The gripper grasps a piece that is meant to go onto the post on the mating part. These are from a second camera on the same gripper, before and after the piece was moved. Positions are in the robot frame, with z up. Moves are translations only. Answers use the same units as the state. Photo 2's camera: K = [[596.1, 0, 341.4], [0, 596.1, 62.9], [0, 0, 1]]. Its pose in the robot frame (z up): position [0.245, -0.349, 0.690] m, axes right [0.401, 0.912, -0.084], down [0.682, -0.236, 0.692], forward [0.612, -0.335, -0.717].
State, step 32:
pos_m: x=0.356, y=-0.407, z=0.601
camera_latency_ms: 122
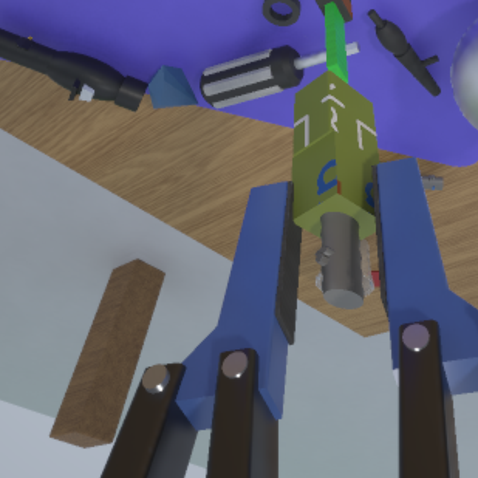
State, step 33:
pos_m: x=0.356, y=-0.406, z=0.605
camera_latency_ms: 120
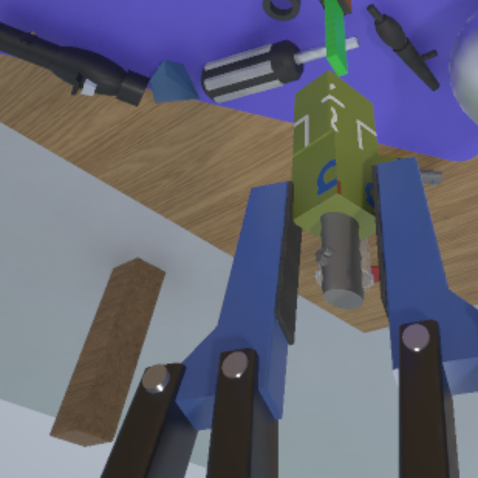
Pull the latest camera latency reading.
120 ms
